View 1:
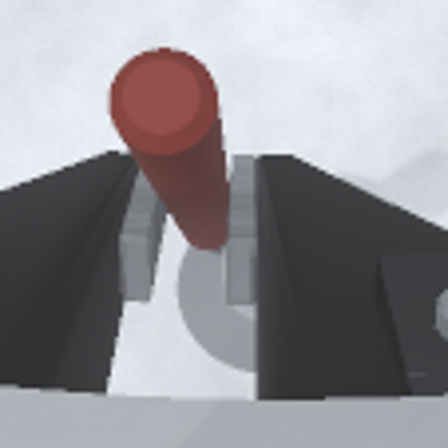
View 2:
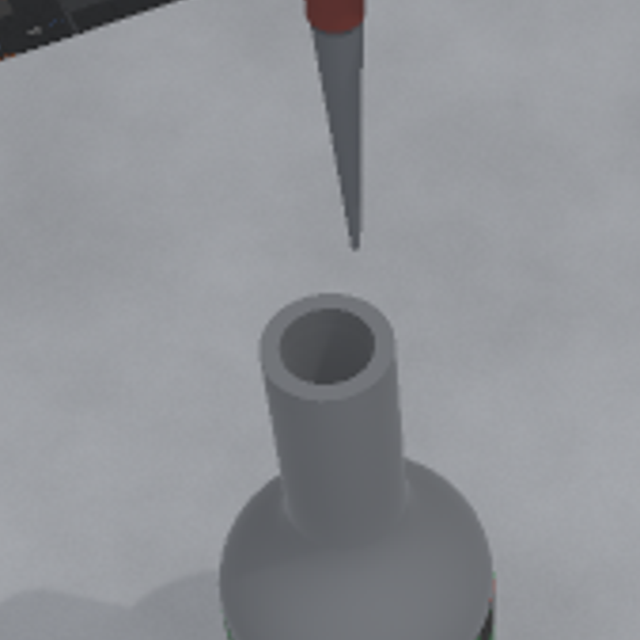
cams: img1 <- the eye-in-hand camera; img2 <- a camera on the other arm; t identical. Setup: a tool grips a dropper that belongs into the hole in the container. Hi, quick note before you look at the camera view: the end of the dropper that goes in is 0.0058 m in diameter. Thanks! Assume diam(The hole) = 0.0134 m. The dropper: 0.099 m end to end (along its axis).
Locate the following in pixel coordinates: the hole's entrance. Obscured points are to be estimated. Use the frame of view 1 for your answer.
(270, 268)

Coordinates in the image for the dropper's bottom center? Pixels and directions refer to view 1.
(218, 252)

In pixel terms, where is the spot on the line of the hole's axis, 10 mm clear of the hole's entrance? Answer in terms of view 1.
(272, 264)

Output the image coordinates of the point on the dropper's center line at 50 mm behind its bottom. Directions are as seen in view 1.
(203, 211)

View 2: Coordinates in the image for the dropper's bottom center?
(355, 246)

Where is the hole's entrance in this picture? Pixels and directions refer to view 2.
(327, 346)

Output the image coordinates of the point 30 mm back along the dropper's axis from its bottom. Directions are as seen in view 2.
(340, 66)

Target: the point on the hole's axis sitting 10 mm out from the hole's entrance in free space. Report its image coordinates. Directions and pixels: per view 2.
(321, 299)

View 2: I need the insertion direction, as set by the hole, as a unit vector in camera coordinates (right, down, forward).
[0.01, 0.58, 0.82]

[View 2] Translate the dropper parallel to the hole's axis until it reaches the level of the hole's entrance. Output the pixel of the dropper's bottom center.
(369, 386)

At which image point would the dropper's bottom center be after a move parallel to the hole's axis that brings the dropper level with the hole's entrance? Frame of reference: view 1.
(222, 266)

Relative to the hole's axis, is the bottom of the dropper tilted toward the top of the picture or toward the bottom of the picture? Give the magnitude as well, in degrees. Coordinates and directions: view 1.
Up, 1°
